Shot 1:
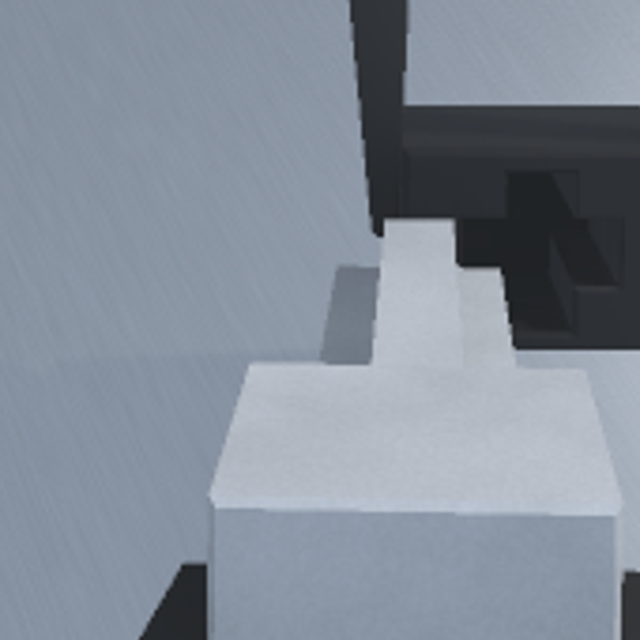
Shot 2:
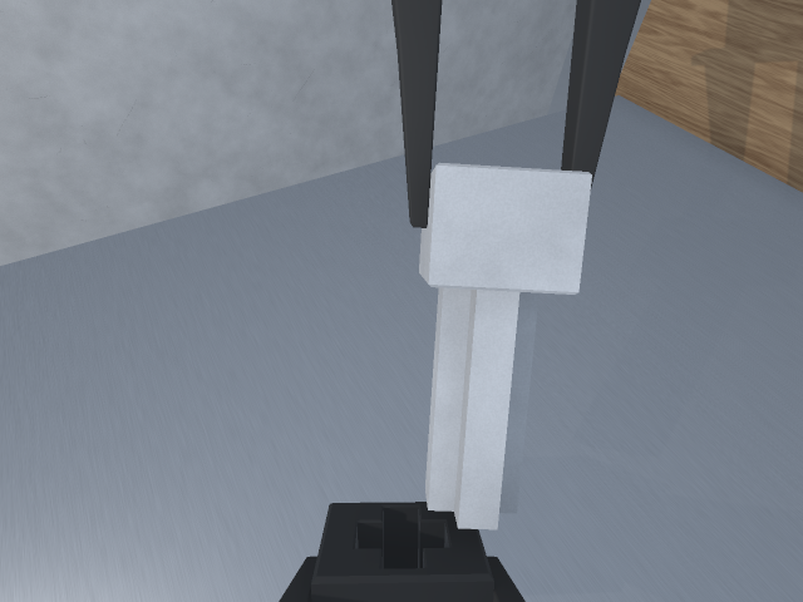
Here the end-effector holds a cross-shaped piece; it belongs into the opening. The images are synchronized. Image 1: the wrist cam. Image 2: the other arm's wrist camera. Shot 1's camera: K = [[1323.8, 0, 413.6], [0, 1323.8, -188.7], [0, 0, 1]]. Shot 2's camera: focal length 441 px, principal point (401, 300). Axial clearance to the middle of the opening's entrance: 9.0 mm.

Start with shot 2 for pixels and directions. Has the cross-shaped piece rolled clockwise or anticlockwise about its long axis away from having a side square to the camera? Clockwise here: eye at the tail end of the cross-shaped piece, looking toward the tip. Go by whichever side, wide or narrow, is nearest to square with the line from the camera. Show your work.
Across its tip, its midline runs from (426, 499) to (511, 502)
Square to the camera, that would run from (426, 493) to (513, 508)
So it's rolled about 13° anticlockwise
So: Anticlockwise

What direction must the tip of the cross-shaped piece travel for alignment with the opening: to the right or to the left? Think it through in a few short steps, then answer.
Tip at (469, 501), opening at (401, 533)
Gap along the axis ≈ 9.0 mm
Pushed straight in, it lands at (468, 520)
Its miss has a component of 66.7 px to the right
Scale that way ≈ 2.42 px/mm
Offset = 66.7 / 2.42 = 27.6 mm
So: Left

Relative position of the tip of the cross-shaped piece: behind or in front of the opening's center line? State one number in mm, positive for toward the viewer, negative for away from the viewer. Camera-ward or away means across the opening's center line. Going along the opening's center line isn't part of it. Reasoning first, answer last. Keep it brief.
Shot 2: tip at (469, 501), opening at (401, 533)
Shot 1: tip at (418, 301), opening at (540, 253)
Let g be the gap along the axis, d the offset away from shot 2's camera, and s the offset to the right in shot 2
s ≈ 27.6 mm
In shot 2 it looks 12.2 mm out along the axis: 0.81 g + 0.59 d - 0.05 s = 12.2
In shot 1 it looks -0.9 mm out along the axis: 0.35 g + 0.81 d - 0.46 s = -0.9
Solving: g = 9.0 mm, d = 10.7 mm
So: -10.7

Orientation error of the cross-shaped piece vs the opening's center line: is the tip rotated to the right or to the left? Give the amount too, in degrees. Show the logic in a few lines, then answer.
Tip at (469, 501)
50 mm back along its center line: (478, 387)
If it were straight, that would be at (472, 386)
The difference has a component of 6.4 px to the right
At about 2.5 px/mm, that's 6.4 / 2.5 = 2.6 mm
Its tail end leans asin(2.6 / 50) = 3° that way, so its tip points to the left
So: Left, 3 degrees
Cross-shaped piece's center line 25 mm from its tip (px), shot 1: (417, 347)
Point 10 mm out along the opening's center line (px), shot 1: (547, 269)
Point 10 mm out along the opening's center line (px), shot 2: (401, 510)
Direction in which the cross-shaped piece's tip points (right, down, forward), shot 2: [-0.06, 0.99, 0.14]
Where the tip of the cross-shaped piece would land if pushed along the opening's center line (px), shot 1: (416, 286)
